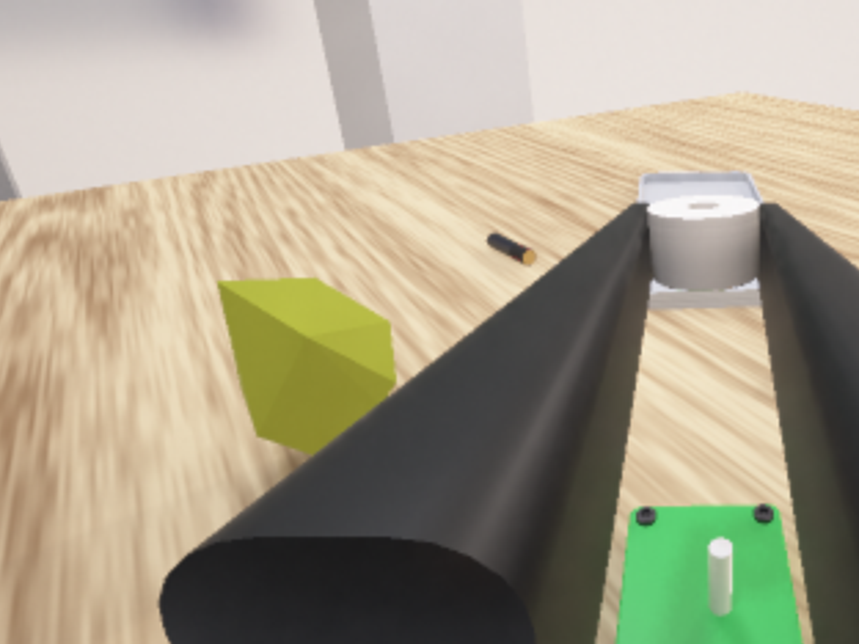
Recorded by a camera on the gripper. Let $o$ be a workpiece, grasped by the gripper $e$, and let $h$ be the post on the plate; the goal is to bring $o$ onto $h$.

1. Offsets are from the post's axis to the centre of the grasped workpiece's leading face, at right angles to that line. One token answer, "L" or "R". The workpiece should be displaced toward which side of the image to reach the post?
R

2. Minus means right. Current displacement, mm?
3.9 mm

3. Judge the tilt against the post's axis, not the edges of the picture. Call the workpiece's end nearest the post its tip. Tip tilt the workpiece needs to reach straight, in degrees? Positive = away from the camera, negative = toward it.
+7°
